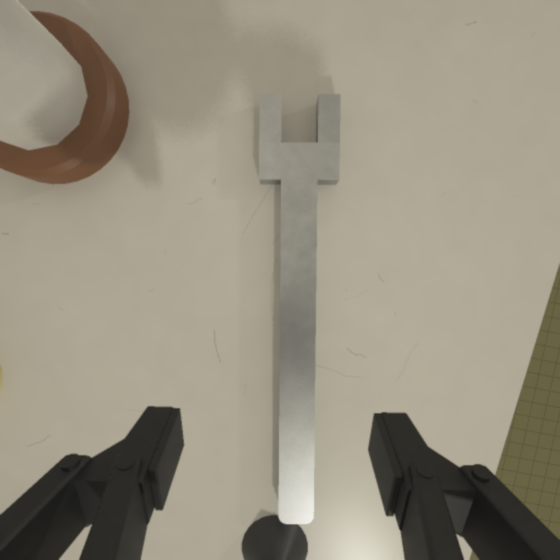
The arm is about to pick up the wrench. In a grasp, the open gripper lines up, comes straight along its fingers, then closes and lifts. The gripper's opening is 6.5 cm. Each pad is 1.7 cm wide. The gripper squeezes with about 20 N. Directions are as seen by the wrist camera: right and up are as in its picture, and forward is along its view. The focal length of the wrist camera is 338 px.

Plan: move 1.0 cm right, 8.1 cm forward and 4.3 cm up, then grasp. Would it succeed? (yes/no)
yes

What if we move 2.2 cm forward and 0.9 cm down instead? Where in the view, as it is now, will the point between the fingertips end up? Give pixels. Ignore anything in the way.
[277, 426]

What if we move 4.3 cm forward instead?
[277, 388]
